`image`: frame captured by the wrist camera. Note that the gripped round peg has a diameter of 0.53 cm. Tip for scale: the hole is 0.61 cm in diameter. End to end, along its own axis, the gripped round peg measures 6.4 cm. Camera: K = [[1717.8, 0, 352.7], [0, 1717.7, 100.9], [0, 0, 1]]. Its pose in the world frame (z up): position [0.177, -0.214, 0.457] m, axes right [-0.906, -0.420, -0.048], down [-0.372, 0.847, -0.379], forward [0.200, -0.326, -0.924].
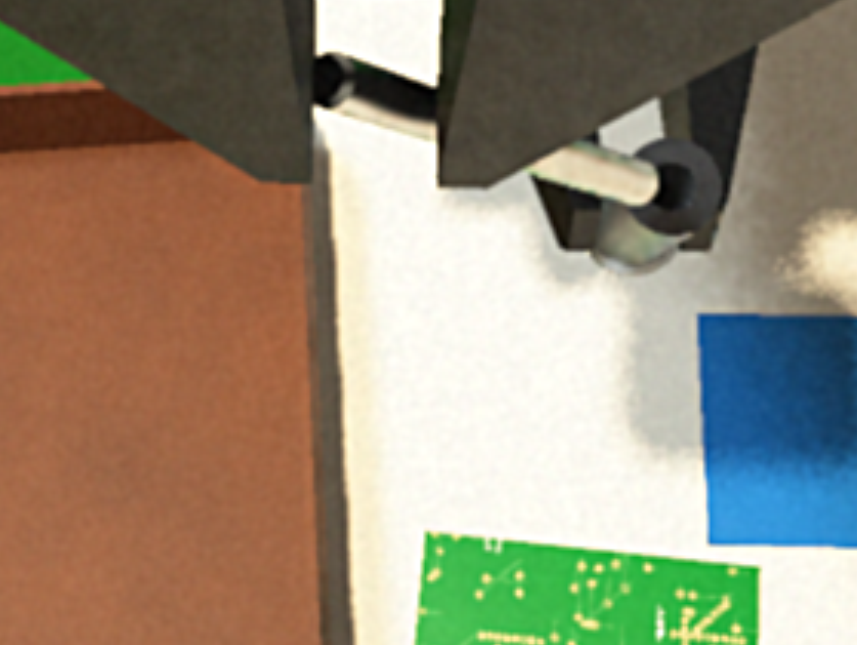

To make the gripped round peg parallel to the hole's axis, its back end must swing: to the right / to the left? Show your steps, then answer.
Tip at (639, 183)
50 mm back along its center line: (413, 107)
If it were straight, that would be at (723, 98)
The difference has a component of 300.2 px to the left
At about 11.15 px/mm, that's 300.2 / 11.15 = 26.9 mm
Its back end leans asin(26.9 / 50) = 33° that way, so its tip points to the right
Final answer: Right
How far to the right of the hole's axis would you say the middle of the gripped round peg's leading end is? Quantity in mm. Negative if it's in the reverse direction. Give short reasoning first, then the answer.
Tip at (639, 183), hole at (671, 186)
Gap along the axis ≈ 10.4 mm
Pushed straight in, it lands at (626, 195)
Its miss has a component of 45.6 px to the left
Scale that way ≈ 8.22 px/mm
Offset = 45.6 / 8.22 = 5.5 mm
Final answer: -5.5
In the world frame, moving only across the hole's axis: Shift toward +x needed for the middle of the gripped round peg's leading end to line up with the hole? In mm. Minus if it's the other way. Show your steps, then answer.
Move to the right ≈ 5.5 mm, along [-0.91, -0.42, -0.03]
Move toward the bottom of the picture ≈ -1.1 mm, along [-0.40, 0.89, -0.19]
x: 5.5 × -0.91 + -1.1 × -0.4 = -4.6 mm
Final answer: -4.6
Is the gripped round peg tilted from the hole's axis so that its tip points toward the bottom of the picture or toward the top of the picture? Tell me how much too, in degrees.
1 deg down
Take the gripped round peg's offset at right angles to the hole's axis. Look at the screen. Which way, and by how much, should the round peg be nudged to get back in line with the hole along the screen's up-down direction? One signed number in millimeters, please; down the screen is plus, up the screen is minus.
-1.1 mm
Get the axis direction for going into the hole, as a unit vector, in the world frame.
[0.11, -0.16, -0.98]
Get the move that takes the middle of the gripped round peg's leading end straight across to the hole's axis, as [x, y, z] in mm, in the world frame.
[-4.6, -3.3, 0.0]
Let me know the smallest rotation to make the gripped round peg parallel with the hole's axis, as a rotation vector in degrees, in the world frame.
[12, -30, 6]
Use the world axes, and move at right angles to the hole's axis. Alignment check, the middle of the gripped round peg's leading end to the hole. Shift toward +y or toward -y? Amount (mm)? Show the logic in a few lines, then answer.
Move to the right ≈ 5.5 mm, along [-0.91, -0.42, -0.03]
Move toward the bottom of the picture ≈ -1.1 mm, along [-0.40, 0.89, -0.19]
y: 5.5 × -0.42 + -1.1 × 0.89 = -3.3 mm
Final answer: 3.3 mm -y
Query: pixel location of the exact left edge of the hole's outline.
(647, 186)
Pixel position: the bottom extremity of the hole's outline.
(672, 211)
